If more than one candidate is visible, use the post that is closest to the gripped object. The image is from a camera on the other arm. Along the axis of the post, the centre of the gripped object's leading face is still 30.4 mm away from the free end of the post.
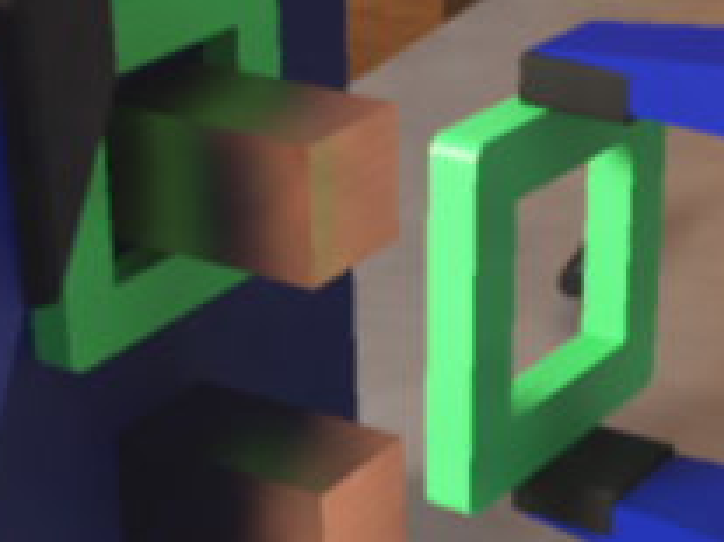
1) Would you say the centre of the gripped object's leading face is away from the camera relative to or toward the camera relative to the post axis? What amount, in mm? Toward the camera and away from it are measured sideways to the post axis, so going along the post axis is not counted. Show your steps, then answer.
Leading end at [530, 265], post at [355, 194]
Gap along the axis ≈ 30.4 mm
Pushed straight on, it lands at [356, 224]
Its miss has a component of 8.1 px away from the camera
Scale that way ≈ 3.57 px/mm
Offset = 8.1 / 3.57 = 2.3 mm
=> away, 2.3 mm
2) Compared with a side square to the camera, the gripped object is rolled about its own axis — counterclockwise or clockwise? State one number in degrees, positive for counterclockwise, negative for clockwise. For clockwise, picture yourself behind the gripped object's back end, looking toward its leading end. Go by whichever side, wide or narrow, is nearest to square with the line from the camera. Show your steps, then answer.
Across its leading end, its midline runs from [525, 435] to [535, 85]
Square to the camera, that would run from [484, 449] to [575, 83]
So it's rolled about 25° counterclockwise
=> 25
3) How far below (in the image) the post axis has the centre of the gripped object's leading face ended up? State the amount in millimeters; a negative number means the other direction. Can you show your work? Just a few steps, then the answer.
Leading end at [530, 265], post at [355, 194]
Gap along the axis ≈ 30.4 mm
Pushed straight on, it lands at [356, 224]
Its miss has a component of 28.8 px down in the image
Scale that way ≈ 6.65 px/mm
Offset = 28.8 / 6.65 = 4.3 mm
=> 4.3
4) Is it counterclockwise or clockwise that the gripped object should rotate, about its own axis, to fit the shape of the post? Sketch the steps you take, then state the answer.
Across its leading end, its midline runs from [525, 435] to [535, 85]
Matched to the post, that would run from [528, 432] to [531, 87]
So it's rolled about 2° clockwise
=> counterclockwise
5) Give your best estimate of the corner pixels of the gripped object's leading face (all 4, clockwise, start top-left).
[428, 136], [627, 41], [613, 371], [424, 508]
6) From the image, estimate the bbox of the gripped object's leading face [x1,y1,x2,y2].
[424, 41, 627, 508]
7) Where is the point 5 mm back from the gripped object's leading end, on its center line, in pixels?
[560, 273]
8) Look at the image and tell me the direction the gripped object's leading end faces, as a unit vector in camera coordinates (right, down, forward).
[-0.88, -0.21, 0.43]
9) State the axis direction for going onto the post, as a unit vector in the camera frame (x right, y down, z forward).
[-0.88, -0.20, 0.43]
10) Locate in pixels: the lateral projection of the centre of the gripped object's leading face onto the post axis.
[530, 235]
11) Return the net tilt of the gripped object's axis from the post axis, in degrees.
0 deg
